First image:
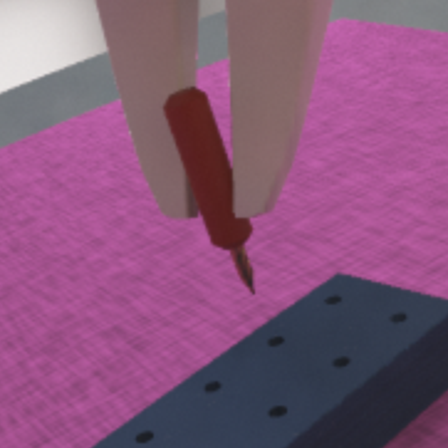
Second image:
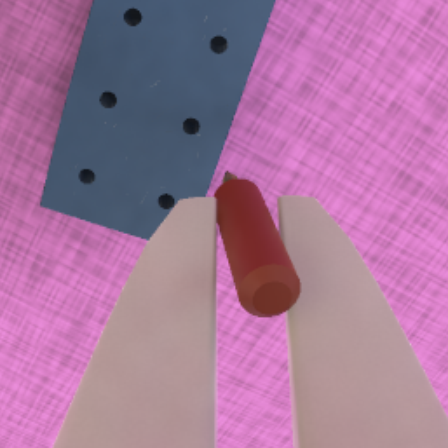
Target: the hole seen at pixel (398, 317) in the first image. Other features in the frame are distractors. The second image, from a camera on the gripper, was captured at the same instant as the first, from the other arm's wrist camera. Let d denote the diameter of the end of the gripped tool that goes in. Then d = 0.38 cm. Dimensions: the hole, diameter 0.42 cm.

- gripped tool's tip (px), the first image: (253, 294)
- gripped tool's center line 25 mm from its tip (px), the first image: (219, 200)
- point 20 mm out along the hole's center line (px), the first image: (385, 242)
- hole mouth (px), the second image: (86, 176)
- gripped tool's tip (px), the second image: (226, 171)
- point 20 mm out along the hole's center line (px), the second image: (69, 210)
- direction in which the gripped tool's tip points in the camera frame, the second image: [-0.13, -0.35, 0.93]
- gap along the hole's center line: 7.5 mm
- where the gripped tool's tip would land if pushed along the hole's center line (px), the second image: (226, 160)
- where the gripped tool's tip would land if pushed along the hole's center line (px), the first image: (259, 320)
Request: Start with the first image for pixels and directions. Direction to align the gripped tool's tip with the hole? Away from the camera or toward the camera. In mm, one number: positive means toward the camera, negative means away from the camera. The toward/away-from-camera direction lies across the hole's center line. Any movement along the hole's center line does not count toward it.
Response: 13.1
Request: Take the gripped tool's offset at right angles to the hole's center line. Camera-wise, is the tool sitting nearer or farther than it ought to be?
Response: farther
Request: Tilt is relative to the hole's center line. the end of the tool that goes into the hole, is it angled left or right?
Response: right
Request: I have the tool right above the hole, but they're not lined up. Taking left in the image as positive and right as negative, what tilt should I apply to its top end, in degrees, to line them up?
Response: -6°
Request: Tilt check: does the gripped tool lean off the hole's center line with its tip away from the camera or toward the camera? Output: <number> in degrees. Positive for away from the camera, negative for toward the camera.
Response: -5
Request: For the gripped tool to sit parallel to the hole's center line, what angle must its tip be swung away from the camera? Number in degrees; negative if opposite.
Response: 5
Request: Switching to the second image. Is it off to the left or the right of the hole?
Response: right
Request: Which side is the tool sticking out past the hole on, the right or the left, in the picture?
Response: right
